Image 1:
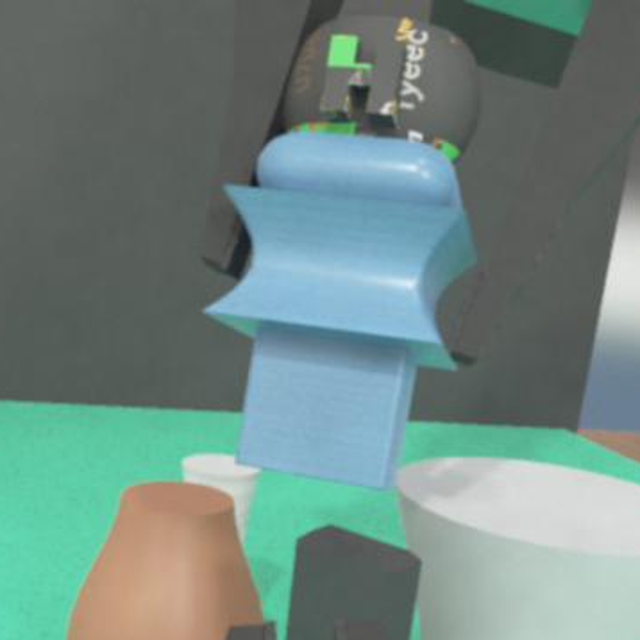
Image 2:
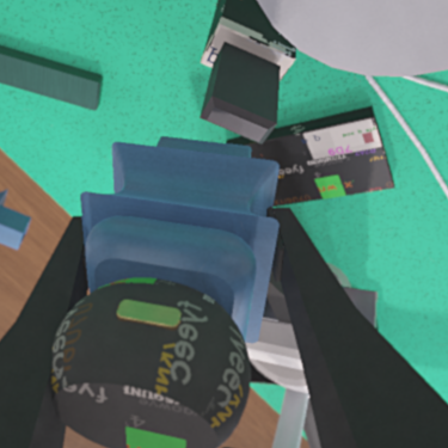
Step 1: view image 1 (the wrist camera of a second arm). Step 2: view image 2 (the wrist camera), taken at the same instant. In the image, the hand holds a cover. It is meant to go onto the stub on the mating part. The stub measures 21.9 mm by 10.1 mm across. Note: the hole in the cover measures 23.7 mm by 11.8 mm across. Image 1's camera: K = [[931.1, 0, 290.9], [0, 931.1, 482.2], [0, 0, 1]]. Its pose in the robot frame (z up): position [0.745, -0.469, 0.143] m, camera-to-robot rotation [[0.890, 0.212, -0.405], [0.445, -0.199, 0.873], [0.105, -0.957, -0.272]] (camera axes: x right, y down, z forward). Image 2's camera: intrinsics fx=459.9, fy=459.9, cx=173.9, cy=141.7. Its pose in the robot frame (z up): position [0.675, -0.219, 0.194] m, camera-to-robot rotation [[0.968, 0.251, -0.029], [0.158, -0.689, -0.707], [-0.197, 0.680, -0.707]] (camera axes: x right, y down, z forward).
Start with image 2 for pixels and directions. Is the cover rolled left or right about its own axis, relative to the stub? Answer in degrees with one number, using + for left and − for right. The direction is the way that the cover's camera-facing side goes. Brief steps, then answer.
Across its leading end, its midline runs from x=159, y=156 to x=249, y=168
Matched to the stub, that would run from x=162, y=143 to x=244, y=181
So it's rolled about 21° left
Answer: 21

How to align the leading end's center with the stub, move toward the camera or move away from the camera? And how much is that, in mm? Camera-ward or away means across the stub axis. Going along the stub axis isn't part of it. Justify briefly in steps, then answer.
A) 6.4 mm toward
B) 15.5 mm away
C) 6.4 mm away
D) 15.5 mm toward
Image 2: leading end at x=203, y=162, stub at x=237, y=124
Image 1: leading end at x=316, y=477, stub at x=359, y=539
Let g be the gap along the axis, d the offset away from image 2's camera, and s the offset to the right in image 2
s ≈ -7.9 mm
In image 2 it looks 12.6 mm out along the axis: 0.66 g + 0.75 d + 0.03 s = 12.6
In image 1 it looks 10.2 mm out along the axis: 0.95 g - 0.31 d - 0.08 s = 10.2
Solving: g = 12.2 mm, d = 6.4 mm
Answer: A

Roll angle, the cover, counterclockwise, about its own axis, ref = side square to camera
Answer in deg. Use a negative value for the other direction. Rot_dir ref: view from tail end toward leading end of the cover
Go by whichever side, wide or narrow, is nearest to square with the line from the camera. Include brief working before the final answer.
Across its leading end, its midline runs from x=159, y=156 to x=249, y=168
Square to the camera, that would run from x=160, y=150 to x=247, y=174
So it's rolled about 9° counterclockwise
Answer: 9

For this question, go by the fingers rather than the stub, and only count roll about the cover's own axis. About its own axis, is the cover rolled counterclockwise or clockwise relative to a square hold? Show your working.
Across its leading end, its midline runs from x=159, y=156 to x=249, y=168
Square in the fingers, that would run from x=159, y=159 to x=249, y=165
So it's rolled about 4° clockwise
Answer: clockwise

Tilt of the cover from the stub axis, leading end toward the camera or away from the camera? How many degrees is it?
away, 14°

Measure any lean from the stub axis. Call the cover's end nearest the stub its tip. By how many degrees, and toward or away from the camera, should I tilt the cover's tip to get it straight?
14 degrees, toward the camera.
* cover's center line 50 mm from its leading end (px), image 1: x=363, y=200
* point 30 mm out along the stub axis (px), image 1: x=380, y=382
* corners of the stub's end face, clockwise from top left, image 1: x=311, y=529, x=330, y=523, x=409, y=550, x=392, y=557
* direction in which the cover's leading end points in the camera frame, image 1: [-0.17, 0.99, 0.04]
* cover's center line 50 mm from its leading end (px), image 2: x=169, y=288
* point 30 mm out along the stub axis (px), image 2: x=225, y=199
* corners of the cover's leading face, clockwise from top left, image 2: x=159, y=134, x=251, y=146, x=246, y=189, x=159, y=177
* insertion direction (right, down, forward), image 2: [0.20, -0.68, 0.71]
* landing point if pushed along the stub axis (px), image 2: x=209, y=135
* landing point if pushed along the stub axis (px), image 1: x=308, y=540
